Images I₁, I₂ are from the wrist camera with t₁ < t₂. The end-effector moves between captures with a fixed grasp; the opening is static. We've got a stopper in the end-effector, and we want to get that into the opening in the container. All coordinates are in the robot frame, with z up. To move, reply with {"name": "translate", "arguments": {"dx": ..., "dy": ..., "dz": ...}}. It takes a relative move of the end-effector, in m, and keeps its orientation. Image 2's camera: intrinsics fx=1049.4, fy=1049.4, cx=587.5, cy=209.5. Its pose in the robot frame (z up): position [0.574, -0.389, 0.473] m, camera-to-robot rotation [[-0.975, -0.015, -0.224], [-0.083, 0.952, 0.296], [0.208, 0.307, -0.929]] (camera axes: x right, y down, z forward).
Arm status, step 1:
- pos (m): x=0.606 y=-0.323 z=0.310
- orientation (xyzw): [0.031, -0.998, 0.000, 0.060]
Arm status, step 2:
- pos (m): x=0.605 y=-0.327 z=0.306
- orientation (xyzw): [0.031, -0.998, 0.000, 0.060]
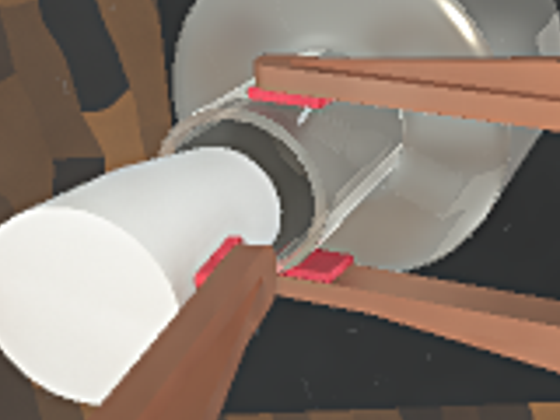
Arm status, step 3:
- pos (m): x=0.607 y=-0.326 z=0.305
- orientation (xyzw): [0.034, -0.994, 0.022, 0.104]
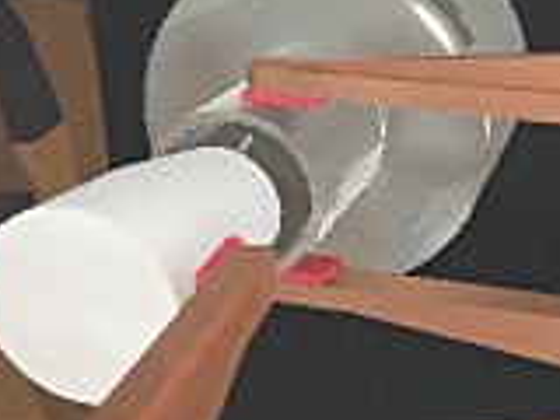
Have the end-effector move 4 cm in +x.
{"name": "translate", "arguments": {"dx": 0.040, "dy": 0.000, "dz": 0.000}}
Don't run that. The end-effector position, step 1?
x=0.606 y=-0.323 z=0.310
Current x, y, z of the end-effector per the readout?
x=0.607 y=-0.326 z=0.305
